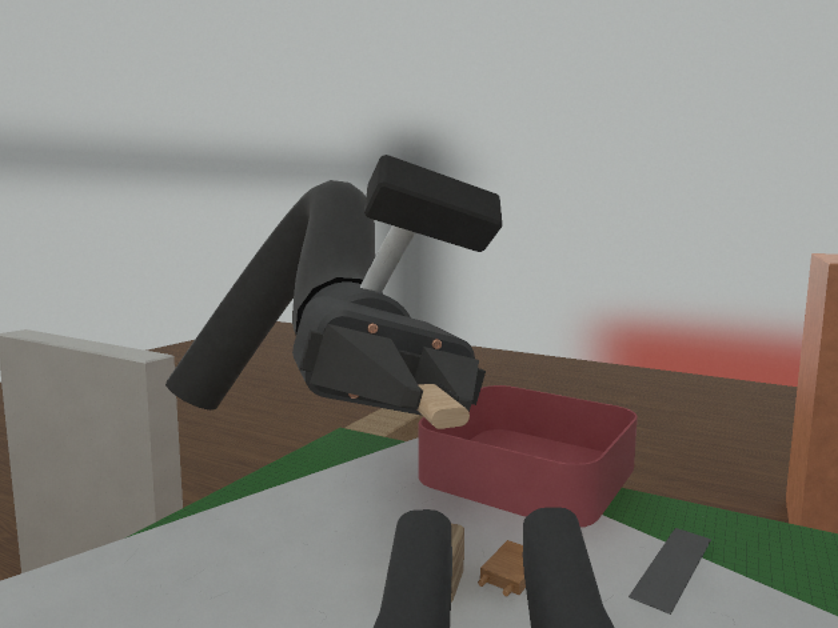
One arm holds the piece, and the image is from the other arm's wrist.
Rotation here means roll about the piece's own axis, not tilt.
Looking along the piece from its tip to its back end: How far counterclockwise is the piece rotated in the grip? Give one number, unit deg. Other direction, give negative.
17.0
